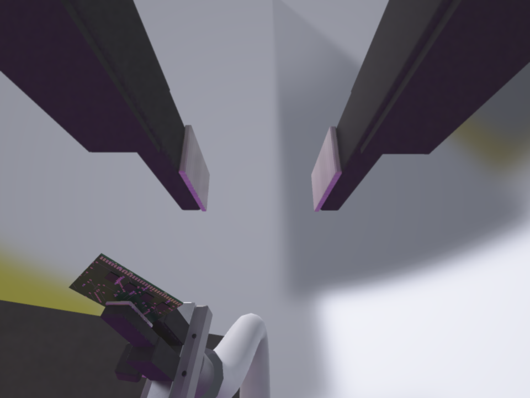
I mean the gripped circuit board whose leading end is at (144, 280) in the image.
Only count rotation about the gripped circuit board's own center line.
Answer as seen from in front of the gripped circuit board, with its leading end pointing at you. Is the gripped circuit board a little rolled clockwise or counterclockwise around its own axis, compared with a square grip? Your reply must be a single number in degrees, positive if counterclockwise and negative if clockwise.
-5
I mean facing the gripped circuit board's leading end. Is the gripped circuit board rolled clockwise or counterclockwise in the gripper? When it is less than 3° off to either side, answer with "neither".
Clockwise
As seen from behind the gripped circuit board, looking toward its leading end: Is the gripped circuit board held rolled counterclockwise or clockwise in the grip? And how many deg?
Counterclockwise, 5°
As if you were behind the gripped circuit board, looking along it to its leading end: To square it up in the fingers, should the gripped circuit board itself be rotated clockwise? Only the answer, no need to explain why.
Yes
